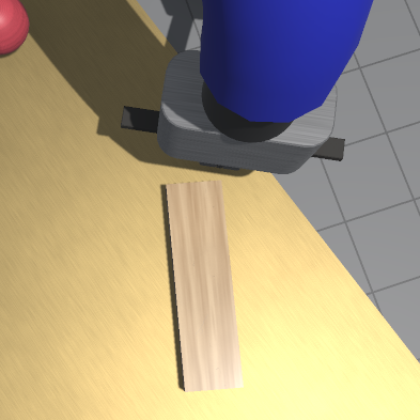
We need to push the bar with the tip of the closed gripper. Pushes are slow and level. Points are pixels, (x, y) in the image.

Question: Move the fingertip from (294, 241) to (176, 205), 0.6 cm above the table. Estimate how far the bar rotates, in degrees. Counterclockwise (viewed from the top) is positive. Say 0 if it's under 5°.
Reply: 30
